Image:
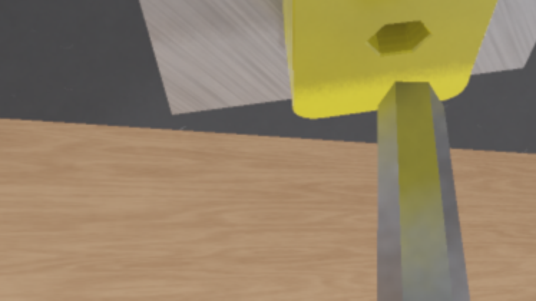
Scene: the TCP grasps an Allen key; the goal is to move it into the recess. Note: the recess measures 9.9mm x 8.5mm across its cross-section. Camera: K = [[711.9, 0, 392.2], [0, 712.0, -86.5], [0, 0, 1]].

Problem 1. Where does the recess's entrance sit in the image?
(399, 39)

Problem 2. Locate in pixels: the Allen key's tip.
(410, 103)

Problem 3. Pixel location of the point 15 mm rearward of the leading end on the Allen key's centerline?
(415, 177)

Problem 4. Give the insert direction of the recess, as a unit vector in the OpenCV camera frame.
[-0.20, -0.75, 0.64]

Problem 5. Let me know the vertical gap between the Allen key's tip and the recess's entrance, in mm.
9.4

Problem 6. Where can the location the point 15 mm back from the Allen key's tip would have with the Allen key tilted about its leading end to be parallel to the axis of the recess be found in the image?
(435, 209)

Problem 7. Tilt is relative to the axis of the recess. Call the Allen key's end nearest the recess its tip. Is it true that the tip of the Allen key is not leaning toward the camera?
Yes

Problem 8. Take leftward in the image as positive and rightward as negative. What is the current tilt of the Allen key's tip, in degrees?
-6°

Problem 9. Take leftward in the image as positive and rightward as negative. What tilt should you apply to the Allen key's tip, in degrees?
6°

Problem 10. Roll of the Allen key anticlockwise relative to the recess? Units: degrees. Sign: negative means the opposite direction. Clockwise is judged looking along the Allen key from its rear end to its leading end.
1

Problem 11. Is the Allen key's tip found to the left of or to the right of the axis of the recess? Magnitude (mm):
0.5 mm left

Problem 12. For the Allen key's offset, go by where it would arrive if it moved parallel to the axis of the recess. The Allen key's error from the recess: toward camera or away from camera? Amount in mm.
Away from camera, 2.0 mm.

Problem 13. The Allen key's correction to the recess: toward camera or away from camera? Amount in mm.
Toward camera, 2.0 mm.

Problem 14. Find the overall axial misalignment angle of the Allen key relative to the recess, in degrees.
30
